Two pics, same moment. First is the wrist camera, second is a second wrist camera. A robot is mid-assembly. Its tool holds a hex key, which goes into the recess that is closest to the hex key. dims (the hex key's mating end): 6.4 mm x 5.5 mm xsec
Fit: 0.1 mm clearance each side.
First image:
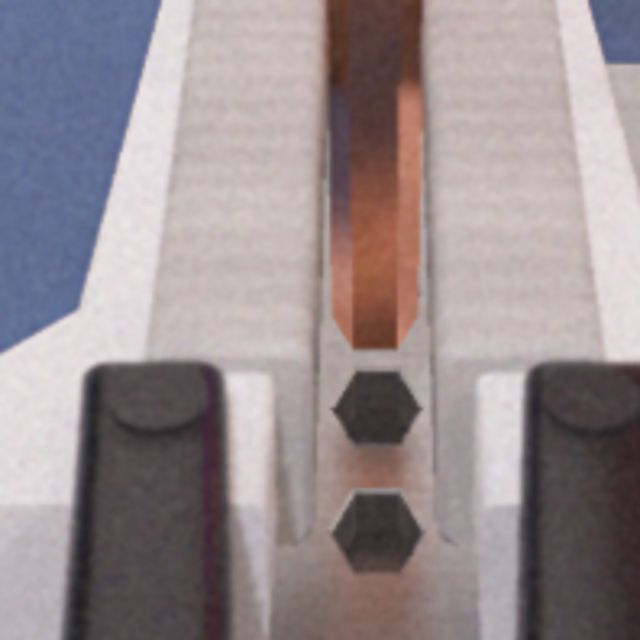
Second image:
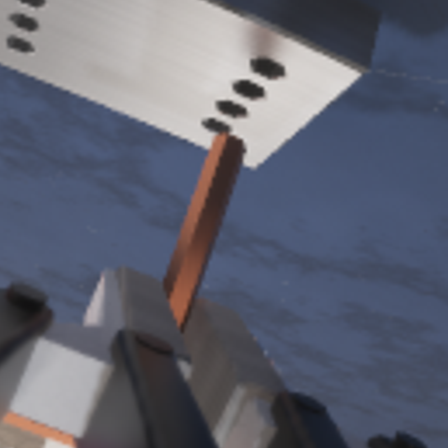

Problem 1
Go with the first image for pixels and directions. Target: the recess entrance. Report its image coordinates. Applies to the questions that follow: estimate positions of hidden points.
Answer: (377, 406)
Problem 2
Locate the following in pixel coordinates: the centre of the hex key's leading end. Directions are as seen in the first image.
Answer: (374, 319)
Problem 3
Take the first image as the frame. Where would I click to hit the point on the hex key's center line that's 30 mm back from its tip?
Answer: (374, 82)
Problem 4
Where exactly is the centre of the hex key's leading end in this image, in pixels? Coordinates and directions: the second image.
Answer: (231, 140)
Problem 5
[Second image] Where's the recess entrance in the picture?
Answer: (249, 90)
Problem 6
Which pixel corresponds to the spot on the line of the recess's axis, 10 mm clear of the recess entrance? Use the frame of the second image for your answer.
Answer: (234, 137)
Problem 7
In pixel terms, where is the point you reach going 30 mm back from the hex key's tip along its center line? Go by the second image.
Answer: (177, 296)
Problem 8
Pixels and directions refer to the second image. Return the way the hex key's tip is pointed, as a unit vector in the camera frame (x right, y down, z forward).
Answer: [0.35, -0.91, 0.22]
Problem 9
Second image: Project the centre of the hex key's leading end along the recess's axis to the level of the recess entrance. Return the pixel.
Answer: (245, 95)
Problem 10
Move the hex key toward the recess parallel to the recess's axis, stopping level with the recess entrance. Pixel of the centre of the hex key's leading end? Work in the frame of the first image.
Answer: (375, 379)
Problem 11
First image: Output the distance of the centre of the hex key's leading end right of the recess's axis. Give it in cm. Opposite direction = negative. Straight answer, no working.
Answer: -0.01
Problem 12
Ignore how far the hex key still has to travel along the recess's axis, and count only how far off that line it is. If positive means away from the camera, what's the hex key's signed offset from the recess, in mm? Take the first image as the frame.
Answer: +2.1 mm
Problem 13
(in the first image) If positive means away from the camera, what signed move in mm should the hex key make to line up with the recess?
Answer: -2.1 mm
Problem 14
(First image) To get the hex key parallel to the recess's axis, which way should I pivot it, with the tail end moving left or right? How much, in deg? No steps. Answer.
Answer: 0°
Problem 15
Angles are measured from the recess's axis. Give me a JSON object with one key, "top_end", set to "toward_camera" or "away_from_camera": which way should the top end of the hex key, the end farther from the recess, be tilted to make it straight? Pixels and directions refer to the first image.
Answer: {"top_end": "toward_camera"}
